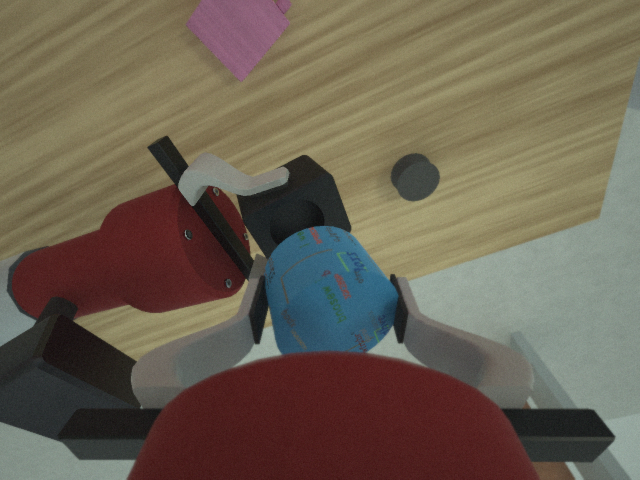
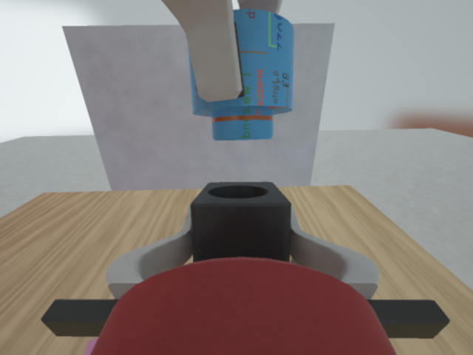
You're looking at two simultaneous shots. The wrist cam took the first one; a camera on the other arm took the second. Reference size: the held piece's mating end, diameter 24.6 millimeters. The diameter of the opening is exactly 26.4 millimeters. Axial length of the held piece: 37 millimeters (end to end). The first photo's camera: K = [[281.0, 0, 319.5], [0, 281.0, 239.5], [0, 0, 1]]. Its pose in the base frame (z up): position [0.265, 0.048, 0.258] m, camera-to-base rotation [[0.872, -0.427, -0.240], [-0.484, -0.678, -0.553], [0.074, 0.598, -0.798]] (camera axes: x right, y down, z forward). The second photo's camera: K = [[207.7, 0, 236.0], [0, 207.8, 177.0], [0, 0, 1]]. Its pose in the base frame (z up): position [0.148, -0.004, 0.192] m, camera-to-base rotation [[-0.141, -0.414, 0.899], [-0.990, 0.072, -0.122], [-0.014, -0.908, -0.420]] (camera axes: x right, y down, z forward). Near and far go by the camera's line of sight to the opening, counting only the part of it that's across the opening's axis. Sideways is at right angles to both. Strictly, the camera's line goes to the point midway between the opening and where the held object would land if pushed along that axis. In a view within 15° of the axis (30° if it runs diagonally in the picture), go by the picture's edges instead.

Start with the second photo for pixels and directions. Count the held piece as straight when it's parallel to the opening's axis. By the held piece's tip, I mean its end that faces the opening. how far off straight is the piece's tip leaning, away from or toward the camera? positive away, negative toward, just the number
+3°
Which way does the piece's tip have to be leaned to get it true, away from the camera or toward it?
Toward
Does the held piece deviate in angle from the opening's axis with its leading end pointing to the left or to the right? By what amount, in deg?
1 degree right
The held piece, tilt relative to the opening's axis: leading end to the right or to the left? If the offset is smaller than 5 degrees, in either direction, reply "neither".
neither
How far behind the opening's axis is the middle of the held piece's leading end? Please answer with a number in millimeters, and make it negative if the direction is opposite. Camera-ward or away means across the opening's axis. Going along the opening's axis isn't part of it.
-2.4
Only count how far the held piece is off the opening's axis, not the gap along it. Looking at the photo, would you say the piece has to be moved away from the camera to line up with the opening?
Yes
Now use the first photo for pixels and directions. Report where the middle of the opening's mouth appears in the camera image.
(297, 226)
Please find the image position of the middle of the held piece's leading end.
(309, 256)
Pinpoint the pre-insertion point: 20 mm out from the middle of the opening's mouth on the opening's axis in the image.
(310, 247)
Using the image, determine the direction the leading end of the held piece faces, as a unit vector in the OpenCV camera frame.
[-0.28, -0.50, 0.82]
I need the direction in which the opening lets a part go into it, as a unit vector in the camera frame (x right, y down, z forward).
[-0.33, -0.48, 0.81]
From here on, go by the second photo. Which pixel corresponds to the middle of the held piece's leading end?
(242, 139)
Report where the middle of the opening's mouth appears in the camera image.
(238, 191)
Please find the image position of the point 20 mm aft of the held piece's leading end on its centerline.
(241, 87)
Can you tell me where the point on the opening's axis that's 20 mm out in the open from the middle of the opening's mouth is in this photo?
(237, 144)
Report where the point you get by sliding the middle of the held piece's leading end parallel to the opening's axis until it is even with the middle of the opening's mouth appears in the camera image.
(243, 192)
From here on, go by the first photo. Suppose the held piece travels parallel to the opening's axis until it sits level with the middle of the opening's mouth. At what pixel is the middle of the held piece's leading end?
(295, 231)
